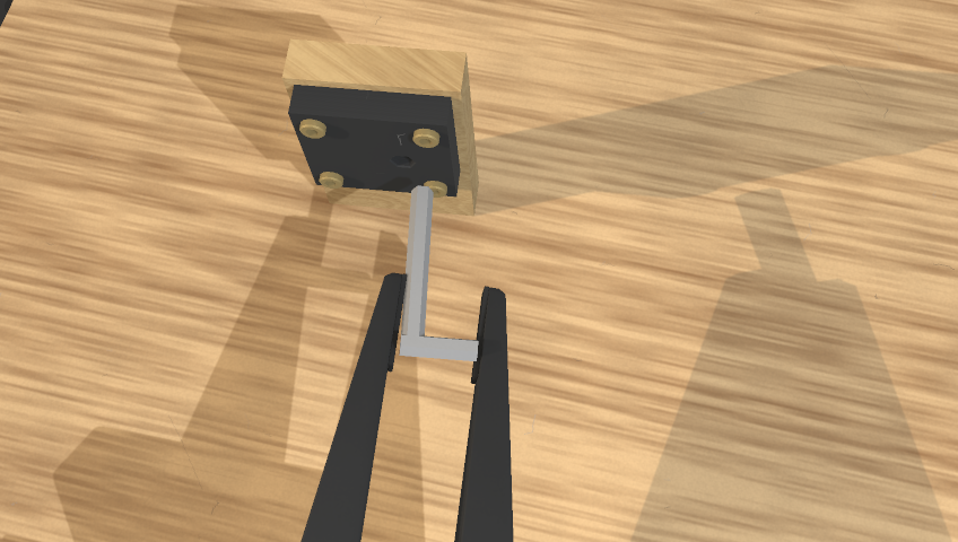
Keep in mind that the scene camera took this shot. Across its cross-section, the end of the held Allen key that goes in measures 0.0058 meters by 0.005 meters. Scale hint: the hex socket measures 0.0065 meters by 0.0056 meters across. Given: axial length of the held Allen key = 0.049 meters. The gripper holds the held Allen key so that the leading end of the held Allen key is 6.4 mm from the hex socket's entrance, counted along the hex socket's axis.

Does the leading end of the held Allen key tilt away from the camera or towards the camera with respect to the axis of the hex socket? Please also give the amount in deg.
8° away
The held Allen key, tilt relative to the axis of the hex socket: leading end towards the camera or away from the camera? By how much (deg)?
8° away
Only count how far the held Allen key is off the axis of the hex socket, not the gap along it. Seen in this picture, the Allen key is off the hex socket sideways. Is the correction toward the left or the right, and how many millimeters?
Toward the left, 6.4 mm
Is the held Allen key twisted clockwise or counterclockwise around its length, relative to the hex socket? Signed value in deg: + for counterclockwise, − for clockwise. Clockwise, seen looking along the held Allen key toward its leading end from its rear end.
-9
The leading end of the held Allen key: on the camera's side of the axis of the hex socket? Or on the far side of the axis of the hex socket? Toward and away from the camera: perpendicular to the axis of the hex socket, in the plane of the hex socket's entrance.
far side
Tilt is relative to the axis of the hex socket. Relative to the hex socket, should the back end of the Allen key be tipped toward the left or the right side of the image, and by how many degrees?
Toward the left side, 4 degrees
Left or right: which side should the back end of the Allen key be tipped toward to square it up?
Left
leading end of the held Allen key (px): [422, 190]
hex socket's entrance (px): [402, 161]
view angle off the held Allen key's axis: 56°
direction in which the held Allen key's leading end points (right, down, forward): [0.03, -0.87, 0.49]
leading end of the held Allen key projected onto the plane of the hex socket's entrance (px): [425, 168]
